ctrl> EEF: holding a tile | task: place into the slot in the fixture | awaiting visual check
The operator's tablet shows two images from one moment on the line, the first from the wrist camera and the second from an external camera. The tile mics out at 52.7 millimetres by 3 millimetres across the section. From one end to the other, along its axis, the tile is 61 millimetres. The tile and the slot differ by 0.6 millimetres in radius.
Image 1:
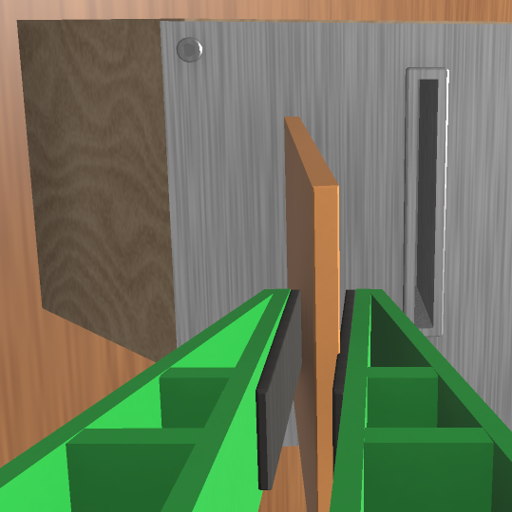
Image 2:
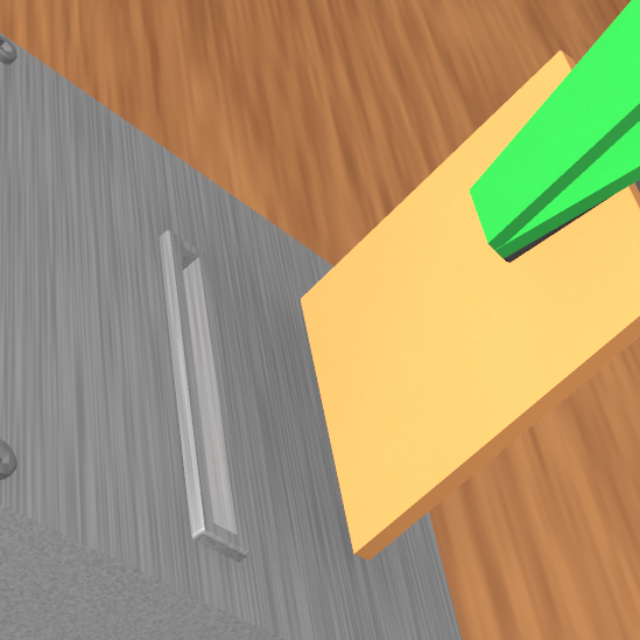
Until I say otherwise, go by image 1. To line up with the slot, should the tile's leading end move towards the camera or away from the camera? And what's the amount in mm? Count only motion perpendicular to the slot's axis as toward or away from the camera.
1 mm towards
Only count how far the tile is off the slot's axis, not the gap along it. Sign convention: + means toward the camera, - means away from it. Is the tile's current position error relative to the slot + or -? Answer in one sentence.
The error is -.
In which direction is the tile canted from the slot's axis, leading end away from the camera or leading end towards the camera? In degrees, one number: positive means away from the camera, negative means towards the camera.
-1
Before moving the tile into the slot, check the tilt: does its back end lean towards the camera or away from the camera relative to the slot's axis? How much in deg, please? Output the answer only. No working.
1° away
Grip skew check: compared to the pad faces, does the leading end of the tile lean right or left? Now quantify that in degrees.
11° left
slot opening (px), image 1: [425, 208]
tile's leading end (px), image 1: [293, 242]
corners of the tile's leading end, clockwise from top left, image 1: [283, 116], [298, 116], [303, 360], [288, 362]
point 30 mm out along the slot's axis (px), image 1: [455, 255]
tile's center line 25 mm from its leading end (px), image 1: [303, 288]
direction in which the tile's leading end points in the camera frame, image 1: [-0.21, -0.17, 0.96]
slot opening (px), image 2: [205, 376]
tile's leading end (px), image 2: [331, 419]
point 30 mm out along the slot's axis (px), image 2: [361, 251]
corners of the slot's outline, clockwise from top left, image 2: [179, 243], [199, 256], [237, 535], [213, 522]
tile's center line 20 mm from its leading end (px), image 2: [418, 341]
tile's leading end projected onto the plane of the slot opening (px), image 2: [329, 420]
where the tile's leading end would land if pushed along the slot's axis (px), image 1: [293, 242]
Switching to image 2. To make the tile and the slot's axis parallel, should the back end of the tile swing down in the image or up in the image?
down
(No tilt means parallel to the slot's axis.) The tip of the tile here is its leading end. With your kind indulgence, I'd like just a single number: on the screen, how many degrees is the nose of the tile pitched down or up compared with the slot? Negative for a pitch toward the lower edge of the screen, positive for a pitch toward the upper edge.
-4°
